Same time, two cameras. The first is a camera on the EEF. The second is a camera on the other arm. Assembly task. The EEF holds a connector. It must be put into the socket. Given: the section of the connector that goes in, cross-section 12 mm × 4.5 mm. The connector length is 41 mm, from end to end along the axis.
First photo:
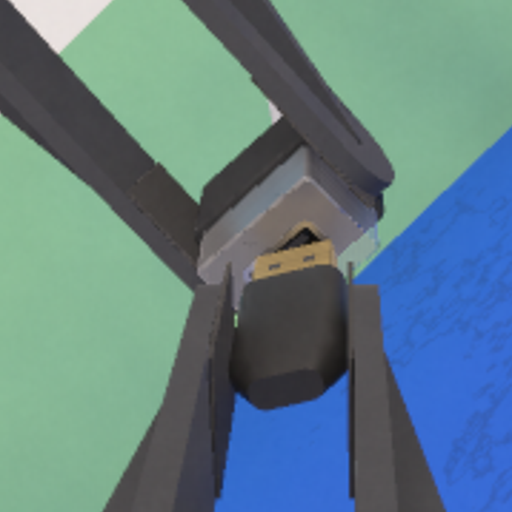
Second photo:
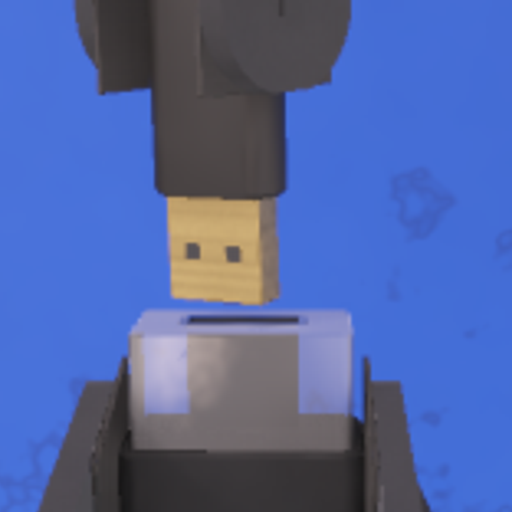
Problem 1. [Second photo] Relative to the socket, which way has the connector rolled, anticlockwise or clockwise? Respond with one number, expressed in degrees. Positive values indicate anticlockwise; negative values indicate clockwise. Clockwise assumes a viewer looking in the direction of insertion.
-28

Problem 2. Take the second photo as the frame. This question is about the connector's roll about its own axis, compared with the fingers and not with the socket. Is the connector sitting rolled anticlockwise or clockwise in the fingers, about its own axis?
anticlockwise

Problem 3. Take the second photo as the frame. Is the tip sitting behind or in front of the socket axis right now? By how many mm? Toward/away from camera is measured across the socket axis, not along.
0.2 mm behind

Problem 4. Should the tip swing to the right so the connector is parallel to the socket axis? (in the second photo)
no

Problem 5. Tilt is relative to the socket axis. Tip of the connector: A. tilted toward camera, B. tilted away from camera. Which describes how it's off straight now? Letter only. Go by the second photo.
B

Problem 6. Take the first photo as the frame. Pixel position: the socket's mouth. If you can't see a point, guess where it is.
(287, 260)

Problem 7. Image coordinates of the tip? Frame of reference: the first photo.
(297, 260)

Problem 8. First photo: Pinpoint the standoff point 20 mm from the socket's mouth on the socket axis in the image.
(285, 325)

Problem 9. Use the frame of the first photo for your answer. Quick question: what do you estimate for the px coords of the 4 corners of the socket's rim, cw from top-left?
(247, 275), (305, 225), (327, 246), (270, 295)

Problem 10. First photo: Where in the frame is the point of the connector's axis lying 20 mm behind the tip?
(292, 316)

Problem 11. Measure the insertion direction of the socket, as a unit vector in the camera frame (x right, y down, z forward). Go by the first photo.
[-0.06, -0.47, 0.88]

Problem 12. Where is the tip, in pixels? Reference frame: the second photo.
(225, 298)

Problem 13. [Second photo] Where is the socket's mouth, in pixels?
(243, 320)

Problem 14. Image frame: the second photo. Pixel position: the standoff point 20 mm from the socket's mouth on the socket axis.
(242, 144)

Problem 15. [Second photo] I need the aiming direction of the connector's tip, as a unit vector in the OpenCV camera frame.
[0.03, 0.96, 0.27]

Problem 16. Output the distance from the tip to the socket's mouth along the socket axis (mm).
2.5

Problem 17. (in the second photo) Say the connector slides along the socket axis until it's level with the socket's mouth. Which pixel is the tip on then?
(225, 320)

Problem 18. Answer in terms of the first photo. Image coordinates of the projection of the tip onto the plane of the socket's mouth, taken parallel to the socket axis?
(297, 253)

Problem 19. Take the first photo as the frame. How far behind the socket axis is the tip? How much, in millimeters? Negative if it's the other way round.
-1.3

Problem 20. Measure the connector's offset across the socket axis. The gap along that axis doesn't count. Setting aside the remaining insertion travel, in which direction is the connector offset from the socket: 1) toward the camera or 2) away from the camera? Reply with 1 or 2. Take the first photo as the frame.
1

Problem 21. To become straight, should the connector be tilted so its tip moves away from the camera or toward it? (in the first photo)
It should be tilted so its tip moves toward the camera.

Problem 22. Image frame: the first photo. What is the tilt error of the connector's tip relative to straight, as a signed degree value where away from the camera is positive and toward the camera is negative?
+4°
